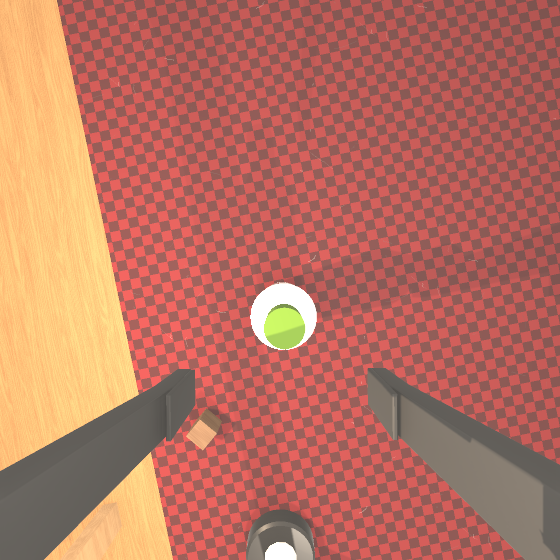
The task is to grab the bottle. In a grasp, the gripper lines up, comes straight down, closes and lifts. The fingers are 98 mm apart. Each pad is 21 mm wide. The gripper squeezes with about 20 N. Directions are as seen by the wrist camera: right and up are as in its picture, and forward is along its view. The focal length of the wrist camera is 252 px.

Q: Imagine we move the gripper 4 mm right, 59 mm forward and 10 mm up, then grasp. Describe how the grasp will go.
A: It slips out of the fingers as they lift.
